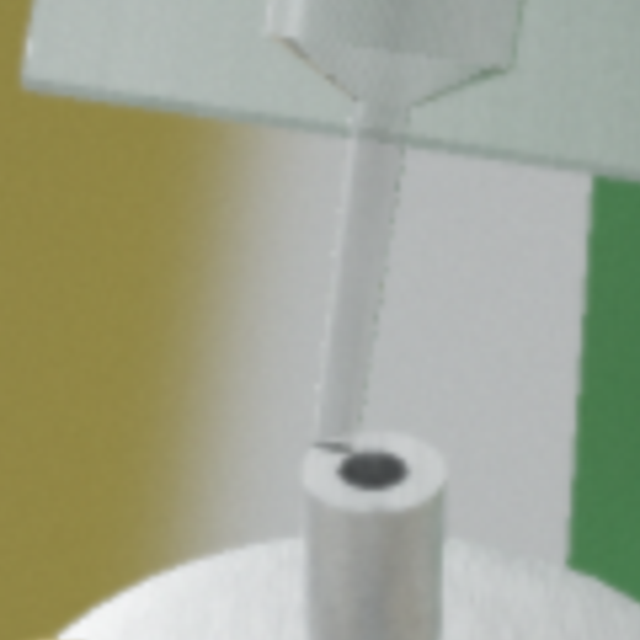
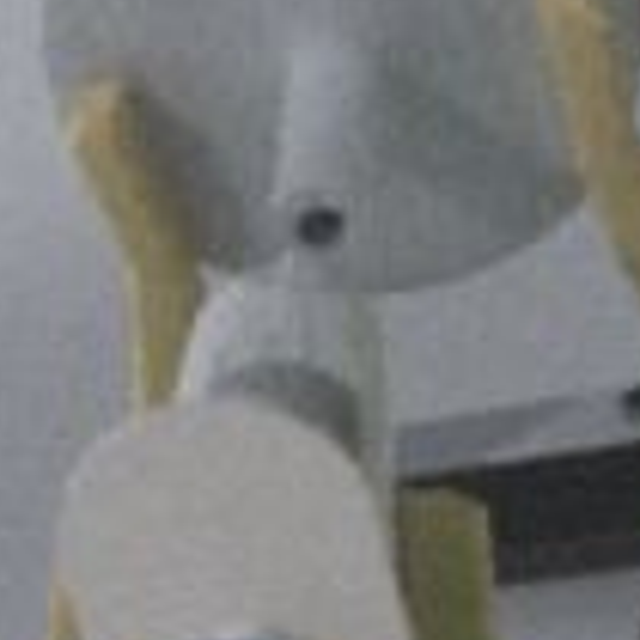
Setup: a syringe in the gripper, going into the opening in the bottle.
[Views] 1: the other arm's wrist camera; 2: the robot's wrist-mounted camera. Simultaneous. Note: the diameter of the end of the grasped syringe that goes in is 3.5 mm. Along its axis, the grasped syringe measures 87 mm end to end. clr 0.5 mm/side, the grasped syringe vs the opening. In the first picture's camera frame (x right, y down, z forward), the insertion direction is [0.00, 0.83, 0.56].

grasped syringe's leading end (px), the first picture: [334, 447]
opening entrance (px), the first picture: [373, 470]
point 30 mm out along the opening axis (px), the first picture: [373, 5]
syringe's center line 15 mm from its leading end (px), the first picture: [368, 204]
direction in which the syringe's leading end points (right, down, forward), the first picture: [-0.14, 0.96, 0.23]
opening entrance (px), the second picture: [323, 229]
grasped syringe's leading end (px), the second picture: [298, 266]
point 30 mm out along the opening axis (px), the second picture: [298, 480]
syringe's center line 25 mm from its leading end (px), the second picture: [287, 366]
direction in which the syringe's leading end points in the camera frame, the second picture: [0.06, -0.32, 0.94]
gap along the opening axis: 2.6 mm
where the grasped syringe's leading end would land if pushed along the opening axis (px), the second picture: [300, 247]
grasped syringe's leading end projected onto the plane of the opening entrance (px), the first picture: [334, 482]

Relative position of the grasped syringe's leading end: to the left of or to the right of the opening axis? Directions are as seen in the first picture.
left

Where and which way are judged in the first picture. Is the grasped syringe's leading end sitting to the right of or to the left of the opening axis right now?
left

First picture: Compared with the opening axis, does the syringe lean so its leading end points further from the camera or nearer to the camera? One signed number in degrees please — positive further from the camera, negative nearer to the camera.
-21

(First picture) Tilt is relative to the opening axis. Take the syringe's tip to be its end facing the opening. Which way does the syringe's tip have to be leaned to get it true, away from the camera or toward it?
Away

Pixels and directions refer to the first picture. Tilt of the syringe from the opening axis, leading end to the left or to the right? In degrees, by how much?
8° left

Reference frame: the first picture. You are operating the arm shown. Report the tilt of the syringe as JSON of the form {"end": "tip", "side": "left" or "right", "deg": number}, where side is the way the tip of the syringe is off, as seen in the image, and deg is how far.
{"end": "tip", "side": "left", "deg": 8}
